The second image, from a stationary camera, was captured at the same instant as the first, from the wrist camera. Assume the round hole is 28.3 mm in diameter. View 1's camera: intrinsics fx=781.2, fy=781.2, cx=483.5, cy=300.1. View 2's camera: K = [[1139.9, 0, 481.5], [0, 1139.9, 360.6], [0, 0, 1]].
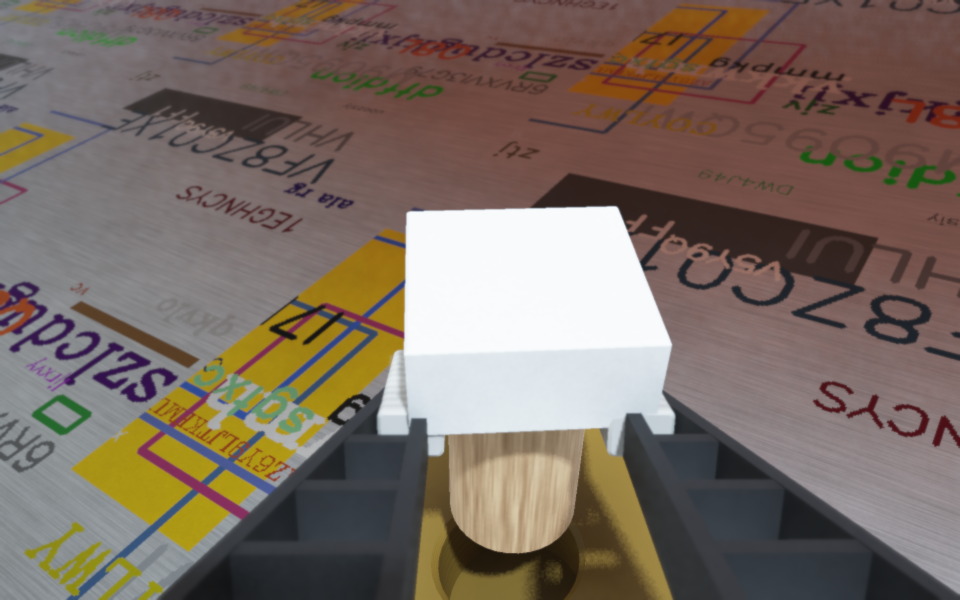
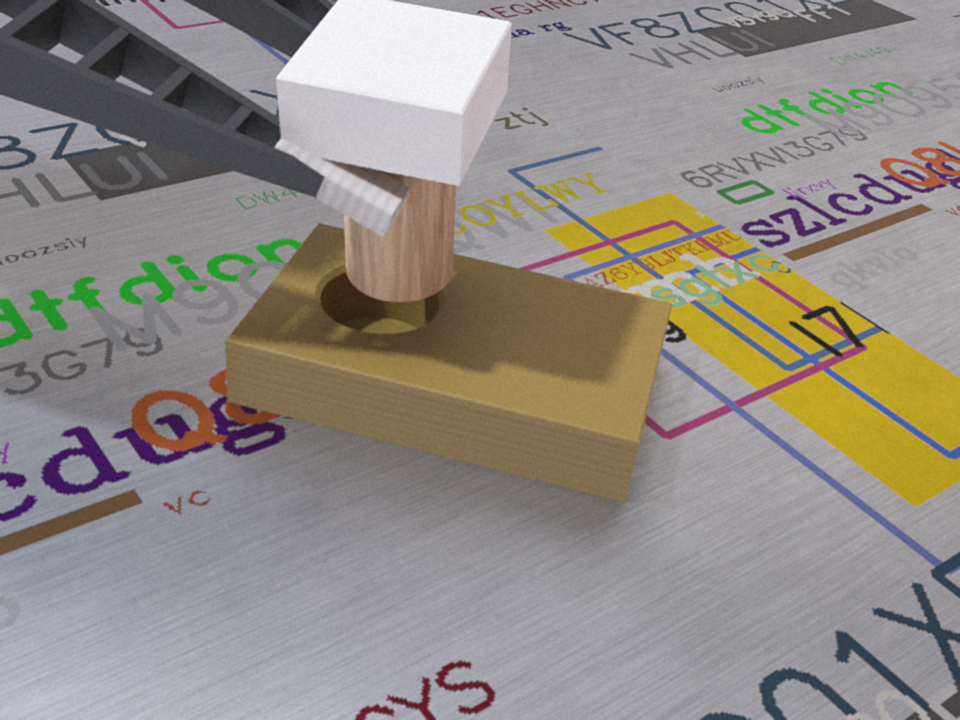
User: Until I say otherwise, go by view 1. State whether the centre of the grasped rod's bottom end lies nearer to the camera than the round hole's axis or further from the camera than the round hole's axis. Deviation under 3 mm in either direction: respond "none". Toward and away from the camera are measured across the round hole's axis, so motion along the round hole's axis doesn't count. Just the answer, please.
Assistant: Further
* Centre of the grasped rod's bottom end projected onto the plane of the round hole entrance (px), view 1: (517, 533)
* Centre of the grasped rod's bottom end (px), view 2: (399, 266)
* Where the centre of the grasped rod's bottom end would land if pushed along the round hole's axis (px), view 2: (397, 305)
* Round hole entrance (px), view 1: (507, 555)
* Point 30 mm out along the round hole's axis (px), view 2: (386, 182)
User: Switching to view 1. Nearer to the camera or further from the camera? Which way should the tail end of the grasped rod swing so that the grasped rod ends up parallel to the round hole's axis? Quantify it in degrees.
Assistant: 1° further
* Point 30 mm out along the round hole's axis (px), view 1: (490, 453)
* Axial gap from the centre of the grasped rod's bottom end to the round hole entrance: 11 mm
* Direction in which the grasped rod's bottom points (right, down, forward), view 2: [-0.05, 0.72, 0.69]
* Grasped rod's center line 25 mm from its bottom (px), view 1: (517, 408)
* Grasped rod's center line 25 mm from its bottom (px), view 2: (399, 175)
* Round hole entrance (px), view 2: (380, 295)
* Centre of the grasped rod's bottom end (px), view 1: (512, 499)
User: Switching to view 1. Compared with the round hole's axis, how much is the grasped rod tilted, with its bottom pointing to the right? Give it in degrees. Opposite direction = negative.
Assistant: -8
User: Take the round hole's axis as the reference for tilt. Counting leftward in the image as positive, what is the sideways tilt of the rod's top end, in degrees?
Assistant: -8°
